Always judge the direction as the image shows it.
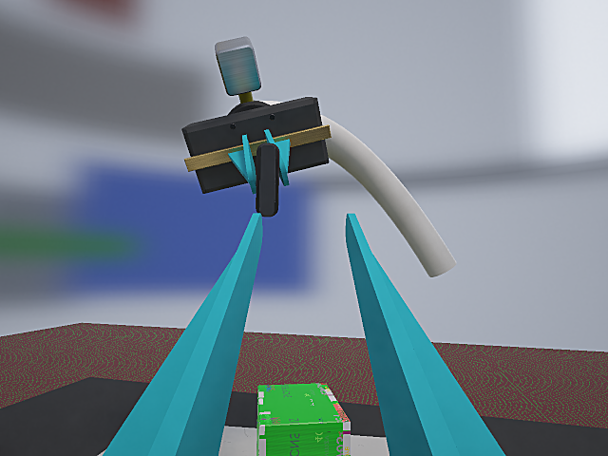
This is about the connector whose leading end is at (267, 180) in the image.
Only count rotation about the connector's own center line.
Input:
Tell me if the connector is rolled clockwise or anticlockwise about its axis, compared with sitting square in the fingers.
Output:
clockwise

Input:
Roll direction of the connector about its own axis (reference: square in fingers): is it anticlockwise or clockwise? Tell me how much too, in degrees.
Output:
clockwise, 15.6°
